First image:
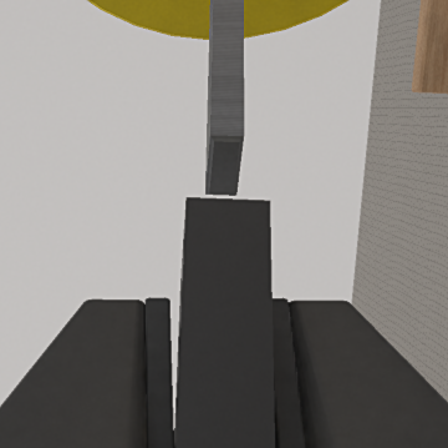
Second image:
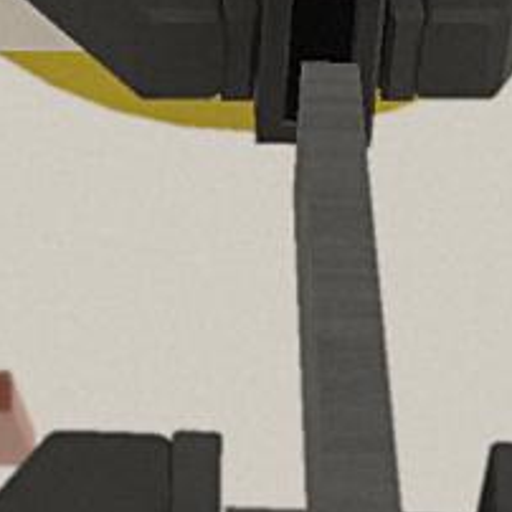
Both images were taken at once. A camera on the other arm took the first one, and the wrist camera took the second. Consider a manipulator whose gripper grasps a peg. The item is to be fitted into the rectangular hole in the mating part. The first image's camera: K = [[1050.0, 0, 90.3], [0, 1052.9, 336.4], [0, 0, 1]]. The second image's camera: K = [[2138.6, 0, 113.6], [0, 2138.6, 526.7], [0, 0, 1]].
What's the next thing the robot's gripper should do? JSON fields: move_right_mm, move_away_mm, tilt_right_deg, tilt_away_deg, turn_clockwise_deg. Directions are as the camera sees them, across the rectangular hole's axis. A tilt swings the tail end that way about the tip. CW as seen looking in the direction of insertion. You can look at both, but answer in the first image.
{"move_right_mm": 0.0, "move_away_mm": 0.0, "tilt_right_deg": 0, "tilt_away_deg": 0, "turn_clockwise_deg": 0}
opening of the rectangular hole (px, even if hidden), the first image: (222, 240)
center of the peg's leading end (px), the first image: (223, 169)
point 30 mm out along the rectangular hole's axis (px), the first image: (225, 38)
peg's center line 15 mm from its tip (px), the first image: (225, 70)
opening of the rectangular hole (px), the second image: (320, 57)
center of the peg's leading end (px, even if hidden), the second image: (324, 125)
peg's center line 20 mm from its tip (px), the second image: (336, 297)
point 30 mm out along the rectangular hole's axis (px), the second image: (336, 301)
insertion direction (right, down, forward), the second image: [0.05, -0.62, 0.78]
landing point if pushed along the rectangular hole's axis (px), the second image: (320, 57)
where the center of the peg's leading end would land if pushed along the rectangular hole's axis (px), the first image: (222, 240)
